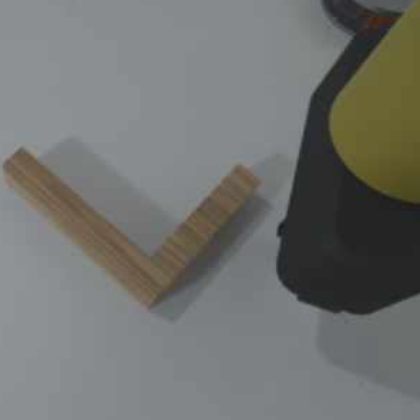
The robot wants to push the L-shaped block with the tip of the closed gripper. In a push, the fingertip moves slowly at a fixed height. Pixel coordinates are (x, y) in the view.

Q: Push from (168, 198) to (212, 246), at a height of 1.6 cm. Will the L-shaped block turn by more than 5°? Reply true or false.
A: true
